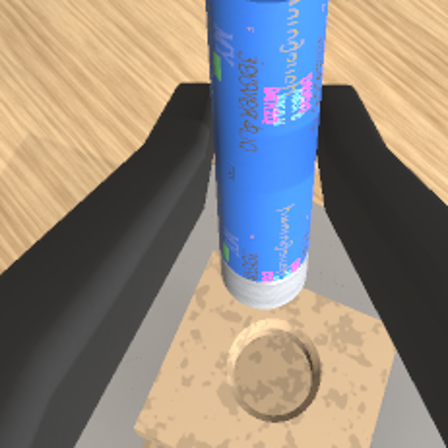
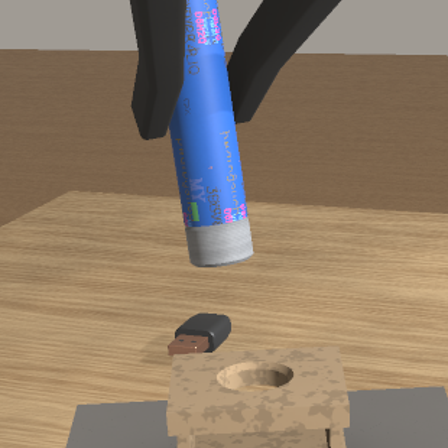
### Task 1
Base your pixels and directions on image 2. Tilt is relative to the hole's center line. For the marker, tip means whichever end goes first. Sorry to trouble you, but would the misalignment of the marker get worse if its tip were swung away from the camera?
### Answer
No
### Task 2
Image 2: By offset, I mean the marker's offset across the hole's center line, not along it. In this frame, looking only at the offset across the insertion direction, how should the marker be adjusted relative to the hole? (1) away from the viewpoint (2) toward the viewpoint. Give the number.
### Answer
2
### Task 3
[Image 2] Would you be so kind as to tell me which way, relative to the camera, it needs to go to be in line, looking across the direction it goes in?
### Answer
Toward the camera
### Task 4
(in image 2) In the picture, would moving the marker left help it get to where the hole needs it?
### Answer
No
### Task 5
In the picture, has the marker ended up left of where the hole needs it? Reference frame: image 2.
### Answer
Yes
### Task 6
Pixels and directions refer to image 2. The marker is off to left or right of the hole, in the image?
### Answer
Left
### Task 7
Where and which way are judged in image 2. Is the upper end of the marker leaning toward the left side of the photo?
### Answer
Yes
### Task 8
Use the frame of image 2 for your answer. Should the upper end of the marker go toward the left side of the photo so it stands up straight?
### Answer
No
